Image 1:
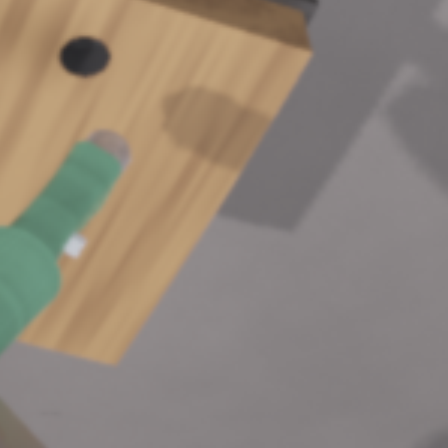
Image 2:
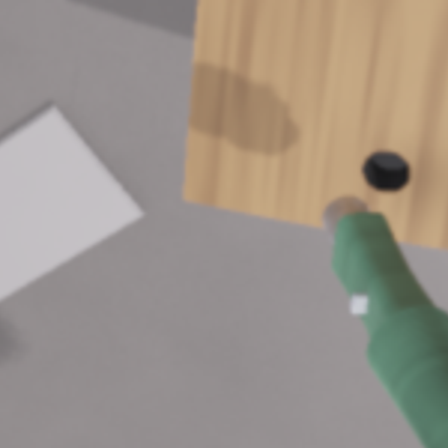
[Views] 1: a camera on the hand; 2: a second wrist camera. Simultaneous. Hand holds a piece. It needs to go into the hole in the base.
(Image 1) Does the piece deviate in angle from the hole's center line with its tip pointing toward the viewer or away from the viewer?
Away
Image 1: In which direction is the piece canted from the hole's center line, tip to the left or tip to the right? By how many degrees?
23° right
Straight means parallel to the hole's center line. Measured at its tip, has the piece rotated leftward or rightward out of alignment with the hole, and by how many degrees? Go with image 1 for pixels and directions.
Rightward, 23°
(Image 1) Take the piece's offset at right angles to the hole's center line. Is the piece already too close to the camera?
No
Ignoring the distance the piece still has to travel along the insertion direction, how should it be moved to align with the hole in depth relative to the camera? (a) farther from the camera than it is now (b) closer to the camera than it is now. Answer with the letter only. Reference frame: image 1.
b
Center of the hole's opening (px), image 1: (84,56)
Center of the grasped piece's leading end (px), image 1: (108,149)
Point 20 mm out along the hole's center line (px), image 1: (84,181)
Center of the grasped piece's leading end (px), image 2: (344,214)
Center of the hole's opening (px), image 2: (386,171)
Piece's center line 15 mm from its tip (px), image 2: (389,301)
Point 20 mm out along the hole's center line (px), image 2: (364,273)
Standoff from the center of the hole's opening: 12 mm
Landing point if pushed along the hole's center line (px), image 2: (359,155)
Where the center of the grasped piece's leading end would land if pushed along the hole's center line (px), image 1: (107,75)
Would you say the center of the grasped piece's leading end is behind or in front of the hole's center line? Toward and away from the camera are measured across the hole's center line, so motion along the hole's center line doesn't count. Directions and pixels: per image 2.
In front
